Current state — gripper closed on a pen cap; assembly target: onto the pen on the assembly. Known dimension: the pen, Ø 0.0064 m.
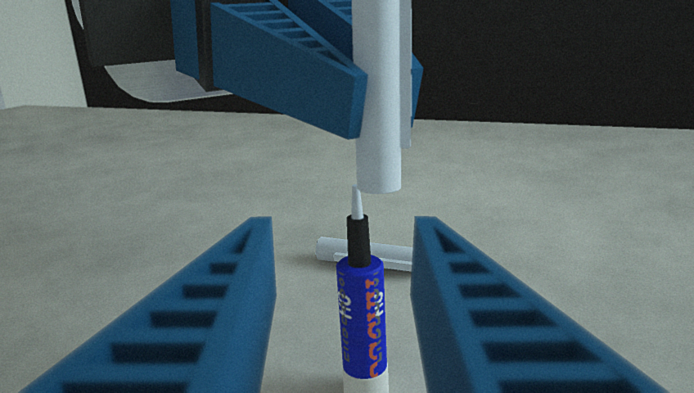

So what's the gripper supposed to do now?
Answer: Tilt the pen cap's rear end 2° nearer to the camera, pivoting on its bottom. Move the pen cap 5.8 mm to the left and 8.9 mm further from the camera. Then push it straight on.
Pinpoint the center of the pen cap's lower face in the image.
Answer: (378, 188)
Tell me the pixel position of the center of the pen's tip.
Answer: (355, 185)
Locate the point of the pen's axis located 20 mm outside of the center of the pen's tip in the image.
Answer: (351, 108)
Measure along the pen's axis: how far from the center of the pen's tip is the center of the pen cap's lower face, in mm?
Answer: 1.9 mm
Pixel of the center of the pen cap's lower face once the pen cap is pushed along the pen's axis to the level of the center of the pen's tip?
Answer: (379, 195)
